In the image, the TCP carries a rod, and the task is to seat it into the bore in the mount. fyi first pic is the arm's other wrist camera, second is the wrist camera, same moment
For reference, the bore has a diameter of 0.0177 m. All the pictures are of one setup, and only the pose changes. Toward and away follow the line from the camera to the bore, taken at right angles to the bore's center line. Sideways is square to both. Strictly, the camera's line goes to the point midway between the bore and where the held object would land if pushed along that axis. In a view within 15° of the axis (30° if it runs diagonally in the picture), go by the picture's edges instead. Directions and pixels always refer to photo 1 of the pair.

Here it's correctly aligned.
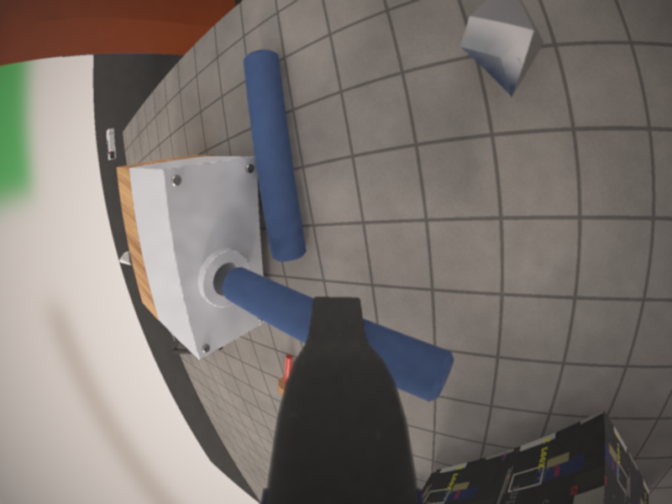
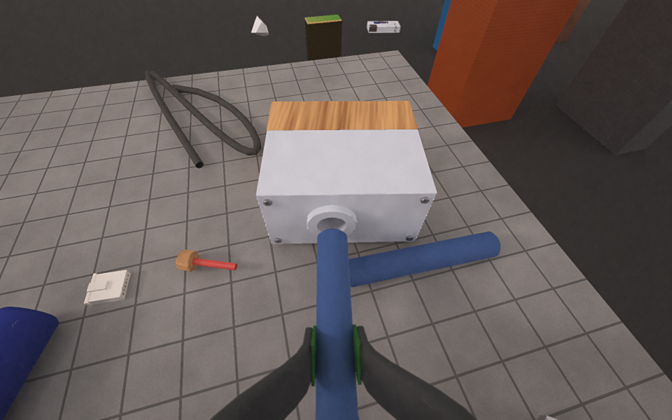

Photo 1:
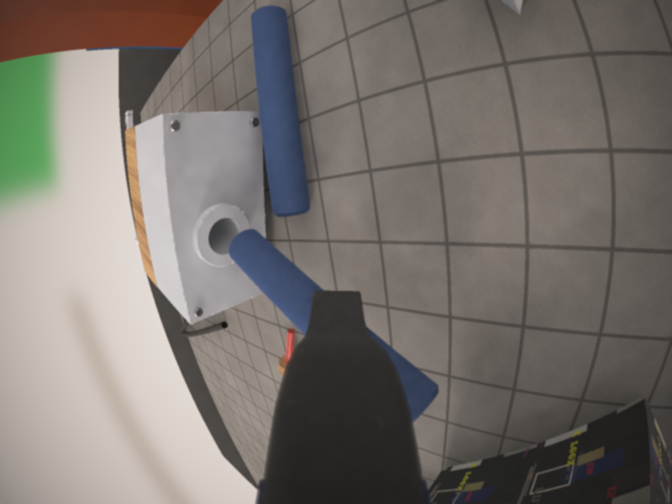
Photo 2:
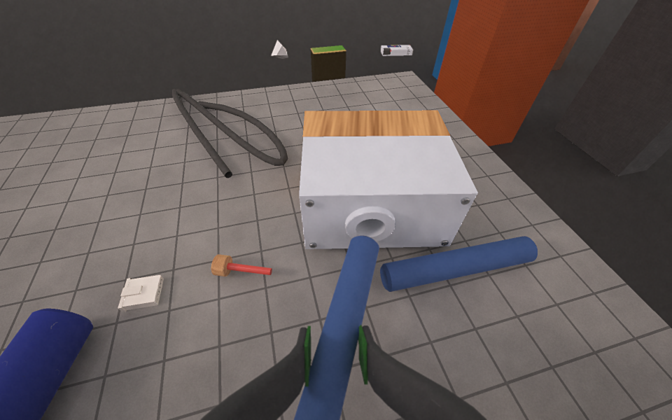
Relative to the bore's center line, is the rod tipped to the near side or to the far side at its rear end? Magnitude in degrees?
Far side, 10°
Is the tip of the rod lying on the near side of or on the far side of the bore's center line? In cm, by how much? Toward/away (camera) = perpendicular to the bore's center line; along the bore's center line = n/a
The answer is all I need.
Far side, 0.66 cm
